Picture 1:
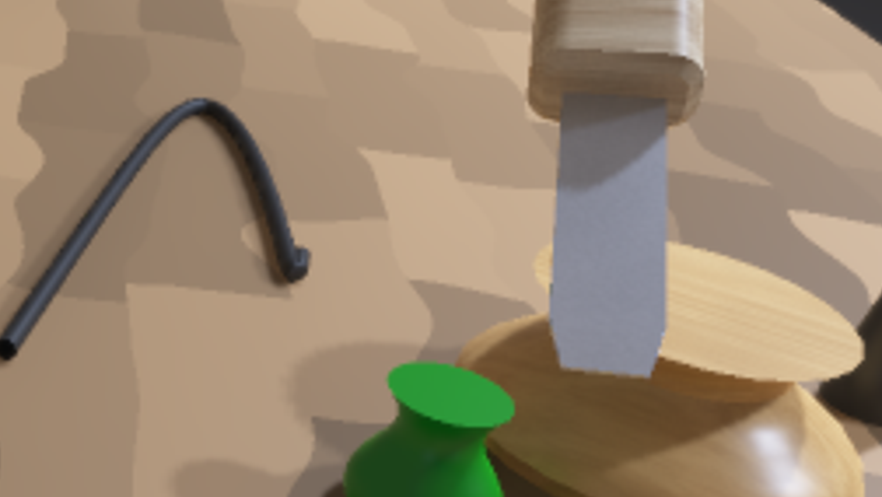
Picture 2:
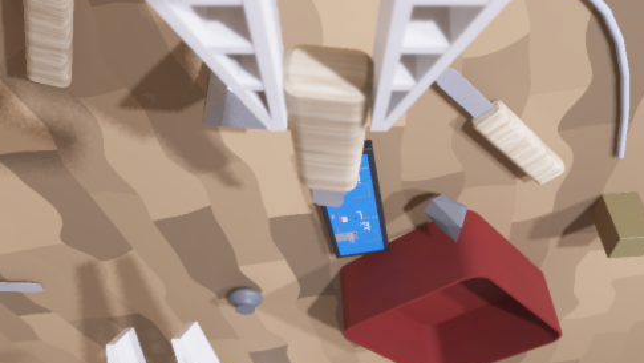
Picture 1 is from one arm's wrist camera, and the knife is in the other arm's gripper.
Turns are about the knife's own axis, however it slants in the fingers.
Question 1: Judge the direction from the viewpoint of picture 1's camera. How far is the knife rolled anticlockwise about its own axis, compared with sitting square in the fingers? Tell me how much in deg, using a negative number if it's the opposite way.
6.1
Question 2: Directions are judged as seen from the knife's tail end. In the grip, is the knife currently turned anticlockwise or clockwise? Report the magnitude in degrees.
clockwise, 6.1°
